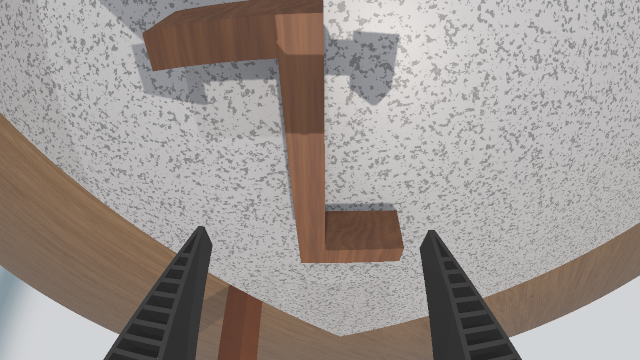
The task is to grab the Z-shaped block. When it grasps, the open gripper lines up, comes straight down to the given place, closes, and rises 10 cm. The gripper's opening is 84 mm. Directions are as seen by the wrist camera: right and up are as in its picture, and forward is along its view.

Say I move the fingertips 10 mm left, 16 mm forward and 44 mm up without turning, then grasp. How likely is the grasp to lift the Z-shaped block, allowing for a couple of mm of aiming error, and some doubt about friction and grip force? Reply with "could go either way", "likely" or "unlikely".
could go either way

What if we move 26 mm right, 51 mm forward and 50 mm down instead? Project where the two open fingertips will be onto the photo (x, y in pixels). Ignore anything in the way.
[288, 306] and [430, 302]

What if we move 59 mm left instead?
[96, 227] and [272, 241]
